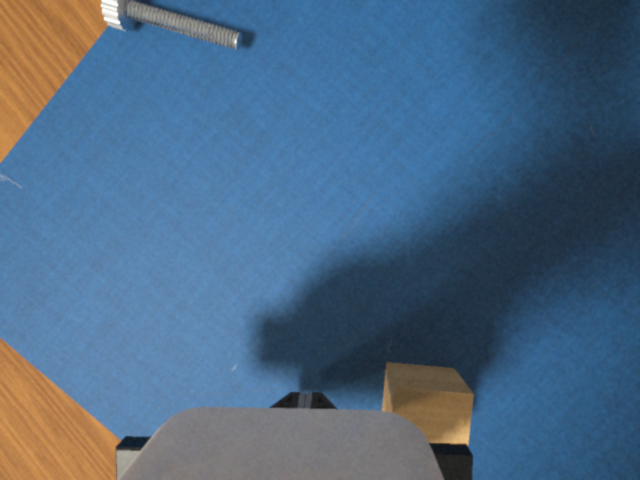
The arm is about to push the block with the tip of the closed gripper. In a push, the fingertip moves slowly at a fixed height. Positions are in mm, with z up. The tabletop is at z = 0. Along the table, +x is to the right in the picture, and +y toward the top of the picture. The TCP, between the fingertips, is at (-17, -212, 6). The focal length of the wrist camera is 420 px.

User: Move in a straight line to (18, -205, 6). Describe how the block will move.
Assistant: It slides, and turns clockwise by about 25° (seen from above).
